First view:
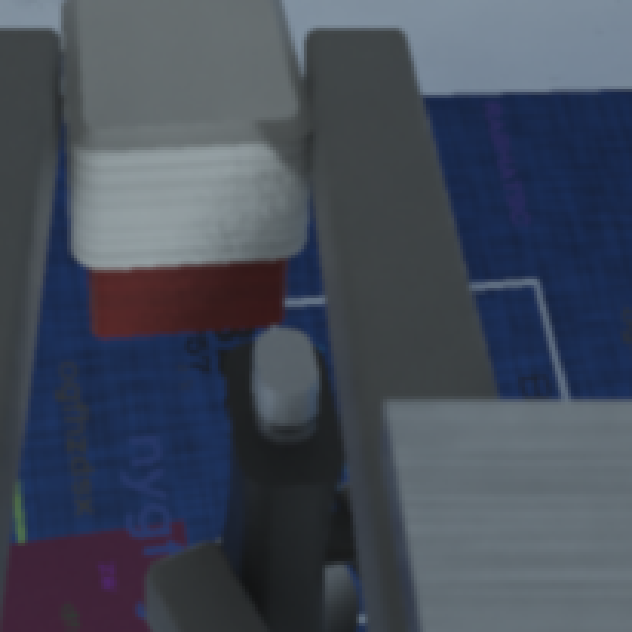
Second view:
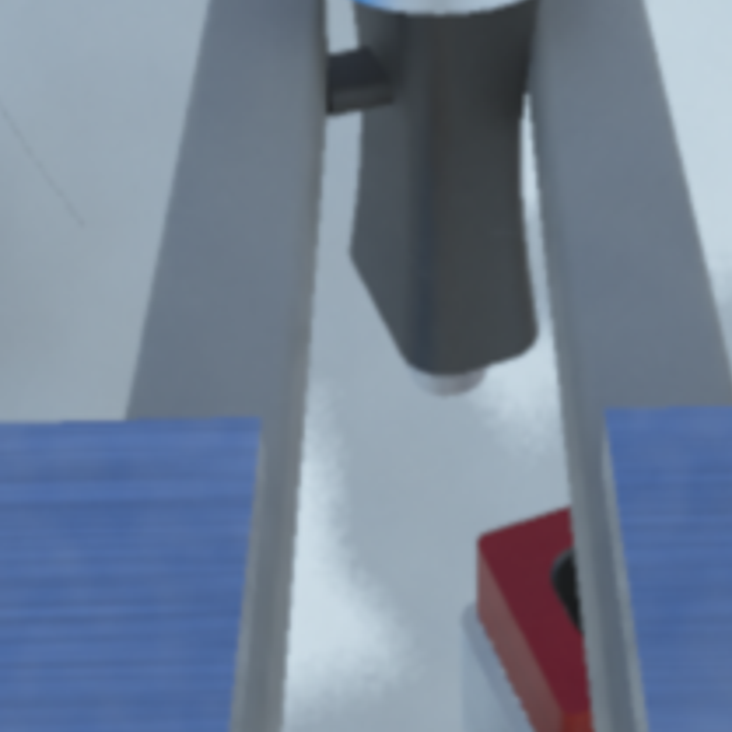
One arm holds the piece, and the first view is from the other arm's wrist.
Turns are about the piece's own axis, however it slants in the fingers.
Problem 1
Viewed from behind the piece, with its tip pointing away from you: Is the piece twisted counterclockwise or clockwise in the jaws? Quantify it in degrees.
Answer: 20° counterclockwise
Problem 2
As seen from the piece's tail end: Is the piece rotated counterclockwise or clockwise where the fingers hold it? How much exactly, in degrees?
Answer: 20° counterclockwise
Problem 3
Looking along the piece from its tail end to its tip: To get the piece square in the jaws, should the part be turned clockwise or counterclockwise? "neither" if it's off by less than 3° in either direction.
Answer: Clockwise
